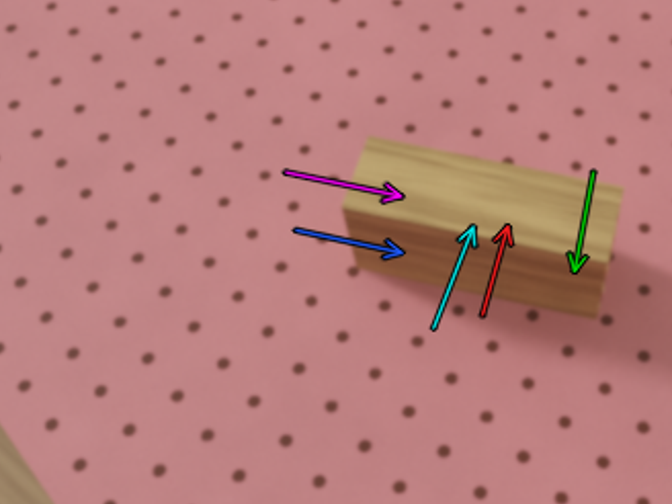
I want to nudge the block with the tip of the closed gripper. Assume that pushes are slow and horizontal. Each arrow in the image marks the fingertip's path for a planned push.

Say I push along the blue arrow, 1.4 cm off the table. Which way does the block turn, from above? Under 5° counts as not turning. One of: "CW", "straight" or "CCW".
CCW
